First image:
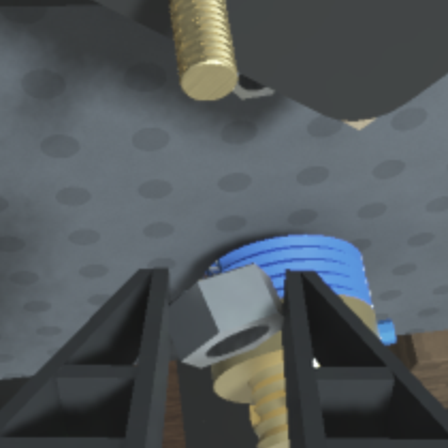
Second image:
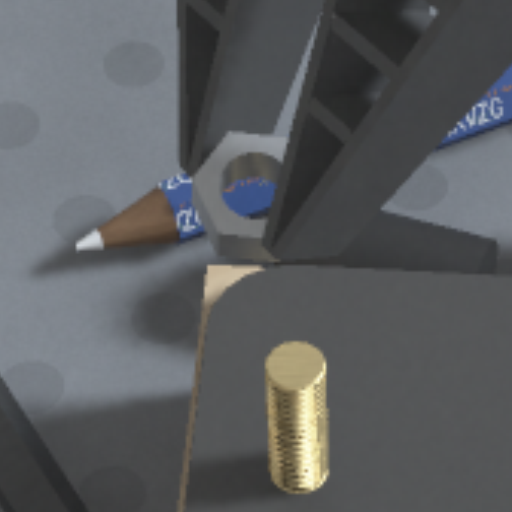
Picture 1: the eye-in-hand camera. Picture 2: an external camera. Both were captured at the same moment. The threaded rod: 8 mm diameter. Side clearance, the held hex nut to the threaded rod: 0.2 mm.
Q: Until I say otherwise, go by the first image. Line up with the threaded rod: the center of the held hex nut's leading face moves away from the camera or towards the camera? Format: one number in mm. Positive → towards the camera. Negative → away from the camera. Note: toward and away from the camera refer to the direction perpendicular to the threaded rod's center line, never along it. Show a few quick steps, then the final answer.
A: The first image: leading end at (215, 292), threaded rod at (209, 82)
The second image: leading end at (253, 210), threaded rod at (295, 364)
Let g be the gap along the axis, d the offset away from the first image's camera, and s the offset to the right in the first image
s ≈ -3.1 mm
In the first image it looks 24.3 mm out along the axis: 0.76 g + 0.65 d + 0.01 s = 24.3
In the second image it looks 18.3 mm out along the axis: 0.61 g - 0.49 d - 0.63 s = 18.3
Solving: g = 29.3 mm, d = 3.1 mm
Answer: 3.1
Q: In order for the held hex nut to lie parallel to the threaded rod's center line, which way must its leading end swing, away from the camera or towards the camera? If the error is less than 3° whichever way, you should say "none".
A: away
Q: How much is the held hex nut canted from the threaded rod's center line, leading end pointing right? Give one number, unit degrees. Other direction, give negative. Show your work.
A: Leading end at (215, 292)
10 mm back along its center line: (248, 365)
If it were straight, that would be at (226, 368)
The difference has a component of 22.2 px right
At about 8.46 px/mm, that's 22.2 / 8.46 = 2.6 mm
Its rear end leans asin(2.6 / 10) = 15° that way, so its leading end points left
Answer: -15
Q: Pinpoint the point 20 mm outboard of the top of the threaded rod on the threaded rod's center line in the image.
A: (229, 210)
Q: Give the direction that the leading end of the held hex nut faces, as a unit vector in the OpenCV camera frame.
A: [-0.40, -0.88, 0.26]
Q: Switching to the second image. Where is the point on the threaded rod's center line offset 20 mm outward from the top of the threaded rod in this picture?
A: (291, 263)
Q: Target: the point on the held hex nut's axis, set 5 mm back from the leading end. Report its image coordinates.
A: (255, 192)
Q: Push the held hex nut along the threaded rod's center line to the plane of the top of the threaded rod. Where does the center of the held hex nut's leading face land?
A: (261, 362)
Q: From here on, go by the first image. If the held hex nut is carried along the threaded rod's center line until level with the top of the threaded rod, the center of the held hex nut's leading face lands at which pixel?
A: (189, 100)
